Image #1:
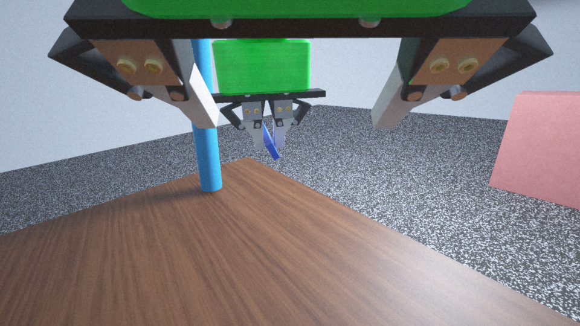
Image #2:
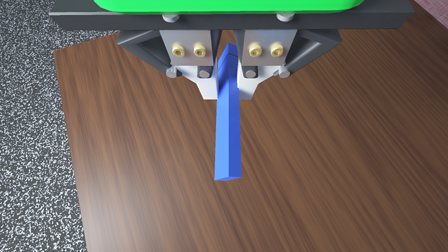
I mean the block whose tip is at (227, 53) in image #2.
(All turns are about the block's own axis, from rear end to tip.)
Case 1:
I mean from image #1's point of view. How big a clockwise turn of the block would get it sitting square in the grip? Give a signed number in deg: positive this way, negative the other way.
25
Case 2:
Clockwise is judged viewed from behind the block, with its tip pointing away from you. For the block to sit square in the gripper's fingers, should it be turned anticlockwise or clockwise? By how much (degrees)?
anticlockwise, 25 degrees
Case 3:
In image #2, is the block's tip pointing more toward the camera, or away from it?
away
